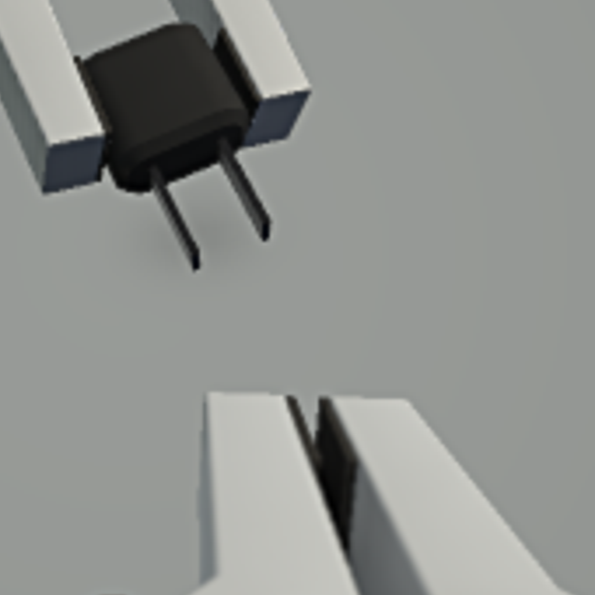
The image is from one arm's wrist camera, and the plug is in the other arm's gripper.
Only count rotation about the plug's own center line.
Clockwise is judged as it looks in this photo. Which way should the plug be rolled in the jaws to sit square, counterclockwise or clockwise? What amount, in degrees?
clockwise, 15 degrees
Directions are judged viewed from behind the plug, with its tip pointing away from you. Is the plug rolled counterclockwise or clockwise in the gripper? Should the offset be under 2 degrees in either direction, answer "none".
clockwise
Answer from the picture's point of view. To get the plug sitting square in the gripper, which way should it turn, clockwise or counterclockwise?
clockwise
